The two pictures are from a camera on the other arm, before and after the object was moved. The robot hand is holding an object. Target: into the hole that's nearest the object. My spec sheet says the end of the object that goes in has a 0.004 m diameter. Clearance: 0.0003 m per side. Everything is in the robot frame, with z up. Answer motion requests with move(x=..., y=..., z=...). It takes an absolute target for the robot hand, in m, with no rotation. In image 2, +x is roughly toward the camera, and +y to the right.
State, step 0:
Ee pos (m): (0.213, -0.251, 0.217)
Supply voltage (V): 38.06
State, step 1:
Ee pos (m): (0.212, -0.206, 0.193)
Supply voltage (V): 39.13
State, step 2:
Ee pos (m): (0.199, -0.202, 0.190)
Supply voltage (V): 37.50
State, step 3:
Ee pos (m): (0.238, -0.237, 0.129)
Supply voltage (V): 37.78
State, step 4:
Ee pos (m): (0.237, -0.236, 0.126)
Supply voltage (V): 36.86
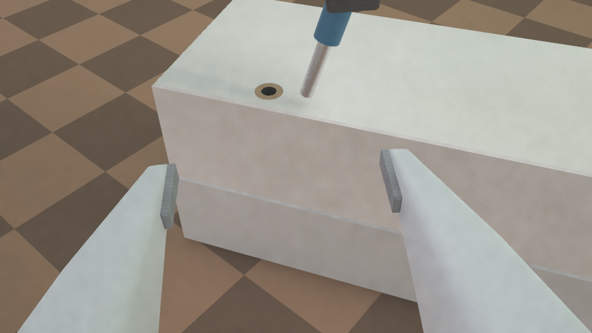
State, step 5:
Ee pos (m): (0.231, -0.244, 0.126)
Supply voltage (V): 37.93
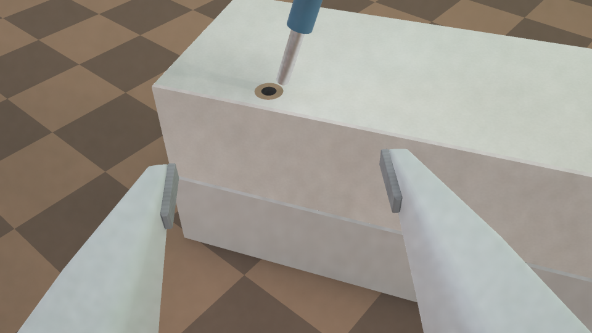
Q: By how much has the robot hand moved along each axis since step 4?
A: (-0.006, -0.008, 0.000)
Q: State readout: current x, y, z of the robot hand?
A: (0.231, -0.244, 0.126)
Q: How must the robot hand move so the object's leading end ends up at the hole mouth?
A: move(x=0.231, y=-0.248, z=0.123)
